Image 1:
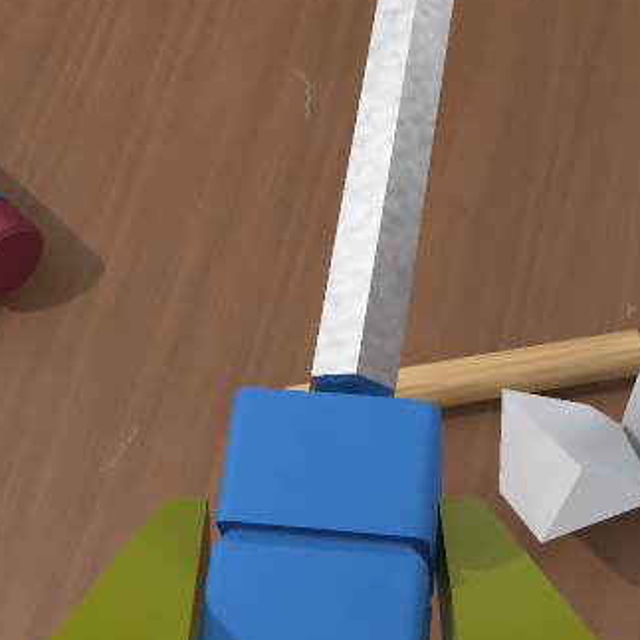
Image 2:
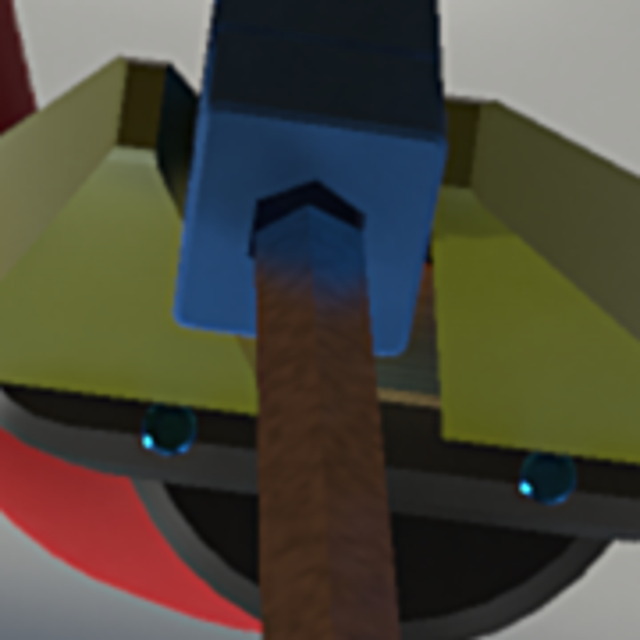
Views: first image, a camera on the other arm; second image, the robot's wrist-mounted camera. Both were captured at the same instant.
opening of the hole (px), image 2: (307, 235)
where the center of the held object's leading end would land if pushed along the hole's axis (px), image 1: (346, 430)
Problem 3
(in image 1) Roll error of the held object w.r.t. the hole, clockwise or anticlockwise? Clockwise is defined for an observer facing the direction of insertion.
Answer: anticlockwise
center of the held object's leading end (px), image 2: (308, 257)
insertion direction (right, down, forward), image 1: [-0.12, 0.90, -0.42]
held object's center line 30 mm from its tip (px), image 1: (409, 35)
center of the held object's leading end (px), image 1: (350, 397)
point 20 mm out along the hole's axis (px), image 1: (375, 168)
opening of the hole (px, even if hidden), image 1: (344, 430)
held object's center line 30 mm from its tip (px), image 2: (326, 591)
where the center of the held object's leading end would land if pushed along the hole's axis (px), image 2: (309, 235)
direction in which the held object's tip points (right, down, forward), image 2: [-0.03, -0.54, 0.84]
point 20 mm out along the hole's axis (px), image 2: (299, 445)
